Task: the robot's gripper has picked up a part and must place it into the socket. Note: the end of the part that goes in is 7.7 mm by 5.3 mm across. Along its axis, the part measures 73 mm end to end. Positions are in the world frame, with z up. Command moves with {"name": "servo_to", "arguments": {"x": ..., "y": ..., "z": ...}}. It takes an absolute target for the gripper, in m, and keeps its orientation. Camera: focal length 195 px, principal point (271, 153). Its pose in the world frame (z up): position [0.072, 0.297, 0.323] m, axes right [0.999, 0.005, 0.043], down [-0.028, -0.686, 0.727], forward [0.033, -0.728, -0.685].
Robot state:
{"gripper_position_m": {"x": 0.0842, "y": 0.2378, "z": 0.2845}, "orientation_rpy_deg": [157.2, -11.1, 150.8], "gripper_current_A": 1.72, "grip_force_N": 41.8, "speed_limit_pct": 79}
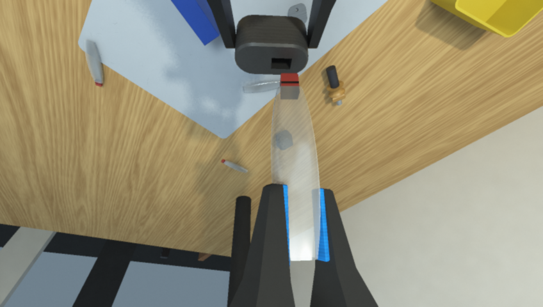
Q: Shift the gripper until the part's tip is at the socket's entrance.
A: {"name": "servo_to", "arguments": {"x": 0.0809, "y": 0.2423, "z": 0.2812}}
